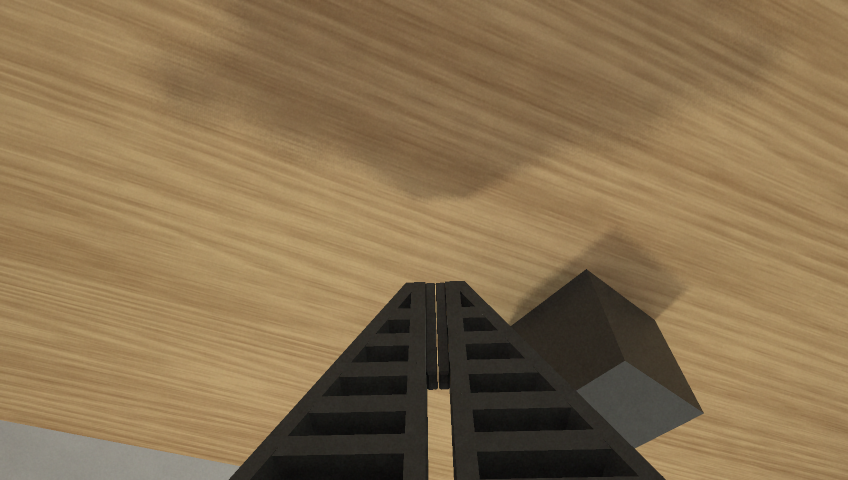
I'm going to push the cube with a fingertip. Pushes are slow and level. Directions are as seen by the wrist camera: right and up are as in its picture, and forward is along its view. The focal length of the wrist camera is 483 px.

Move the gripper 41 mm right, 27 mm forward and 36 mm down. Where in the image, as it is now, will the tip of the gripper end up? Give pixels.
(569, 400)

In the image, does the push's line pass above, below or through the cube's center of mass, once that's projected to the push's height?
Below it

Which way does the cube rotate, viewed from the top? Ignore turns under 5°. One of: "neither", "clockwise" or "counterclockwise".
counterclockwise

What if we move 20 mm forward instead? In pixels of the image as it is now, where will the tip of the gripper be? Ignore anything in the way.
(433, 282)
